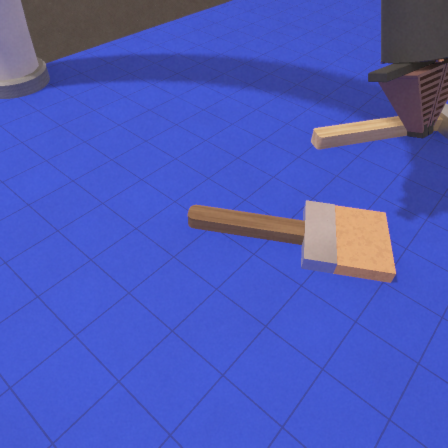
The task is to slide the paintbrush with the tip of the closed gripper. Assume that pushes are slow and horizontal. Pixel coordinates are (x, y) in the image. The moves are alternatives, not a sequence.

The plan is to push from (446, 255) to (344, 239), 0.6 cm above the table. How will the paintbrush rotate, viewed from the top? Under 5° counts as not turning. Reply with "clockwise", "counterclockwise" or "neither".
neither

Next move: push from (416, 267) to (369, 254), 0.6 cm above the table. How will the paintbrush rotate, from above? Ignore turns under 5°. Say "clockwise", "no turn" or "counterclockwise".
no turn

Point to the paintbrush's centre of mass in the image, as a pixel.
(312, 234)

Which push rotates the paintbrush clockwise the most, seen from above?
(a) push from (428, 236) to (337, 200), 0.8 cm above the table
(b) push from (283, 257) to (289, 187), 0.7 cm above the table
(b)

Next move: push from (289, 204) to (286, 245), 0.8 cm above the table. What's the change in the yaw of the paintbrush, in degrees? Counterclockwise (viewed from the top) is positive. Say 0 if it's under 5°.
26

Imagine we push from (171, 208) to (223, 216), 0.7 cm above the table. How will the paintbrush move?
It slides along with almost no turn.
